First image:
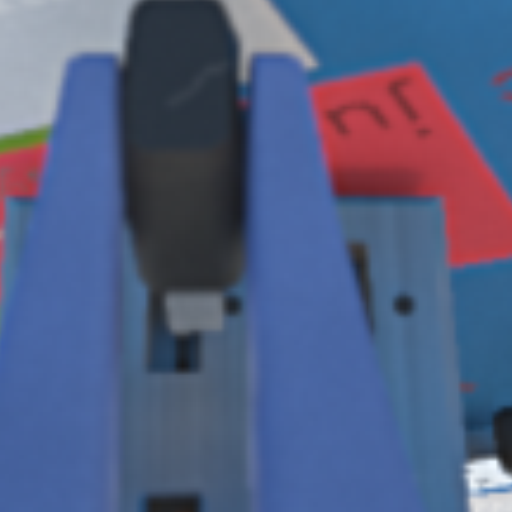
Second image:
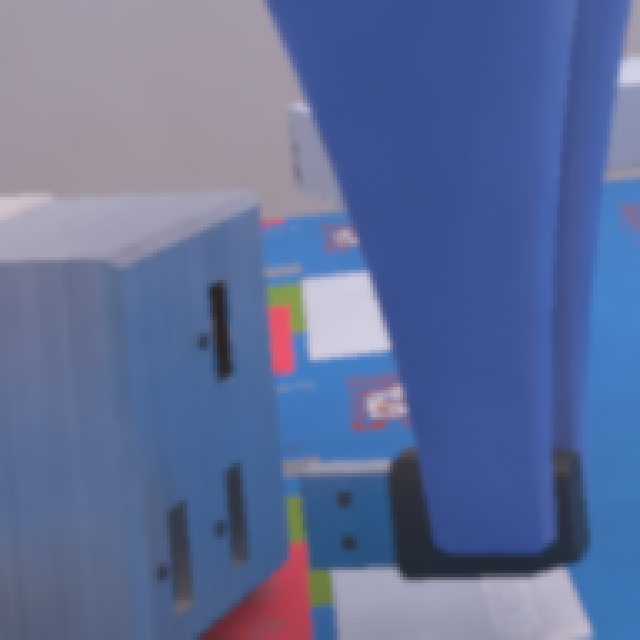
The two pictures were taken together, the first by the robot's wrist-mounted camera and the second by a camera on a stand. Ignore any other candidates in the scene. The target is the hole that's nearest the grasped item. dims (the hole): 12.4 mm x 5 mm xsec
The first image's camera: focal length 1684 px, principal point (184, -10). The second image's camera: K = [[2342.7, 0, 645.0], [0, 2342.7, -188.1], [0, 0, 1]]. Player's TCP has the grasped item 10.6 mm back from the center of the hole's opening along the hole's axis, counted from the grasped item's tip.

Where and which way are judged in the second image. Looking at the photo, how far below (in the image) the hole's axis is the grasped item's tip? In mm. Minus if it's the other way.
0.2
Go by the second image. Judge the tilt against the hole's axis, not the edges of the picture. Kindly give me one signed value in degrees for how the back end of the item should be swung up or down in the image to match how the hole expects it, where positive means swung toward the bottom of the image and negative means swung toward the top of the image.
+2°
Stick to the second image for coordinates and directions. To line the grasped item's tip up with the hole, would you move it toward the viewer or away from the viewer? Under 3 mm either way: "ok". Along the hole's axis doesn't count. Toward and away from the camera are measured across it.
ok
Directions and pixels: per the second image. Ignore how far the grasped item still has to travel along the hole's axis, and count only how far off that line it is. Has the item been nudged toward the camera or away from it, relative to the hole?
Toward it
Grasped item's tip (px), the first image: (196, 263)
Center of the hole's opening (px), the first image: (173, 306)
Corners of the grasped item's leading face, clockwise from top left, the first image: (170, 198), (222, 197), (224, 331), (169, 332)
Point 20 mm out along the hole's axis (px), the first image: (171, 212)
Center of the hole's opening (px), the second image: (237, 515)
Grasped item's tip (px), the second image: (309, 516)
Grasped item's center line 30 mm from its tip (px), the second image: (544, 508)
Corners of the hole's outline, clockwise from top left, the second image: (224, 471), (241, 459), (249, 558), (232, 571)
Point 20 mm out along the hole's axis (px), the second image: (387, 514)
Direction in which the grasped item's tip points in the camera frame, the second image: [-0.97, 0.10, 0.22]
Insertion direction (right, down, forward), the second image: [-0.96, 0.08, 0.26]
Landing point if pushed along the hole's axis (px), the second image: (229, 517)
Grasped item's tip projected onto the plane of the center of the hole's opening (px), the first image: (195, 310)
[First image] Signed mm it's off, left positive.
-2.1 mm
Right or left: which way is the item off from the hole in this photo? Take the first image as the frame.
It's off to the right.
